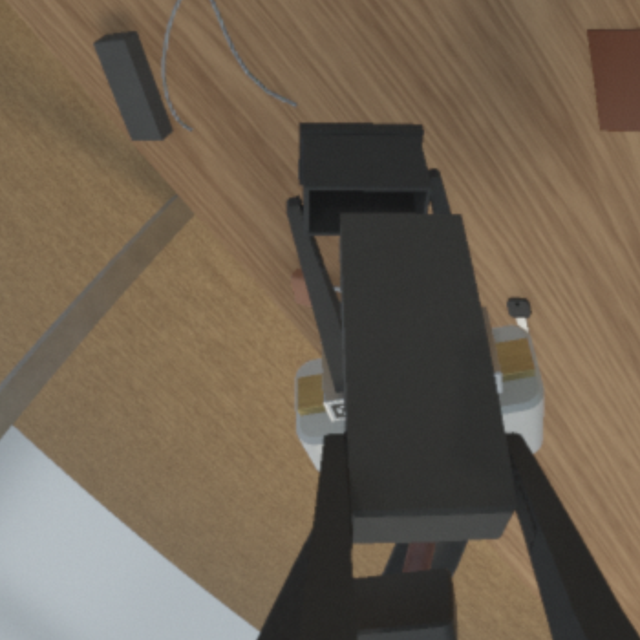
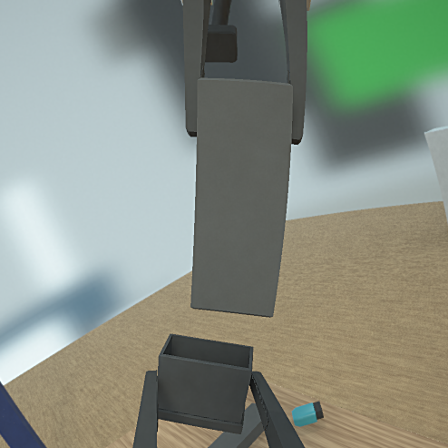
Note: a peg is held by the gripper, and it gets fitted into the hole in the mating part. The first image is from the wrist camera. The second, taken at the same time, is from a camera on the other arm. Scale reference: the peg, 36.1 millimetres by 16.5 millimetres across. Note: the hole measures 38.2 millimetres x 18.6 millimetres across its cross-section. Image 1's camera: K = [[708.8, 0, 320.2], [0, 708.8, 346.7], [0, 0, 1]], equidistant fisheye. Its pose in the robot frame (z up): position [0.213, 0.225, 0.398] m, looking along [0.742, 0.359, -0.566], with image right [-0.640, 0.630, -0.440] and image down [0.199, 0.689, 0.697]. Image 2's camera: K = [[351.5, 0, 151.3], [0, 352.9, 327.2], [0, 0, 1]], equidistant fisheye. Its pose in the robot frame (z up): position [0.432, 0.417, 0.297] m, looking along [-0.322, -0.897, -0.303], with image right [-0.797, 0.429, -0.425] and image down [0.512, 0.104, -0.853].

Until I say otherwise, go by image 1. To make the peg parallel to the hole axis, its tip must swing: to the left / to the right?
left

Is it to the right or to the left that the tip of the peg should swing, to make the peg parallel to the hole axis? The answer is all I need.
left

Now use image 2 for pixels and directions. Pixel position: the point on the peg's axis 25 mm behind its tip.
(237, 252)

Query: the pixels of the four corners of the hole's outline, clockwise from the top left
(172, 335), (250, 347), (248, 368), (162, 353)

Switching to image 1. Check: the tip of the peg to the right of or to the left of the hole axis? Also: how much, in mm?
9 mm right

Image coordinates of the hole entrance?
(366, 212)

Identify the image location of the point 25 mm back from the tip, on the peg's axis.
(406, 291)

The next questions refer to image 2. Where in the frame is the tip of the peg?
(232, 306)

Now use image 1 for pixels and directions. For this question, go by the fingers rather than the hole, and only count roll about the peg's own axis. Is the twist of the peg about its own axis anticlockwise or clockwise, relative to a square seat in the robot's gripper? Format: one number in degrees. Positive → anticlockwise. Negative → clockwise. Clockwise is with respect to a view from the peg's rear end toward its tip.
1

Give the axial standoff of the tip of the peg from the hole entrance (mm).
19

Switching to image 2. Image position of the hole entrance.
(208, 350)

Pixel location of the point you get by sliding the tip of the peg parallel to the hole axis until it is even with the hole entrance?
(226, 344)

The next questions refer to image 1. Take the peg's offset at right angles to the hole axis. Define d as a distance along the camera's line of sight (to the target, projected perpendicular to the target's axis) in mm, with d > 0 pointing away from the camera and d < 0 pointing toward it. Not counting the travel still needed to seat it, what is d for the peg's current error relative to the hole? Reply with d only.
-7

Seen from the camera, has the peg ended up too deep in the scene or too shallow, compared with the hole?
Too shallow

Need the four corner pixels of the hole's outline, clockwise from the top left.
(309, 190), (427, 191), (420, 233), (308, 233)

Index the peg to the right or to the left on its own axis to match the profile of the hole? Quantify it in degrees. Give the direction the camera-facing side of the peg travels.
2° right

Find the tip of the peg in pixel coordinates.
(399, 231)

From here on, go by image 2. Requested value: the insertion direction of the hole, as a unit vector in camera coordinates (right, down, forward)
[-0.03, 0.89, 0.46]

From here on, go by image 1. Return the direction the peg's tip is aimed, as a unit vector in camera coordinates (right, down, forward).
[0.00, -0.78, 0.63]

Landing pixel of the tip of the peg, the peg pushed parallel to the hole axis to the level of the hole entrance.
(392, 192)

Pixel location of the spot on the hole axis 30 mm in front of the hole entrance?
(374, 276)

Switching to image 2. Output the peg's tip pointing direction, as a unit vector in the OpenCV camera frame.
[0.00, 0.89, 0.45]

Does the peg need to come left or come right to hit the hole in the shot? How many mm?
Left, 8 mm

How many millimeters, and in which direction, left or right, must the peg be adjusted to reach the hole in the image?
8 mm, left
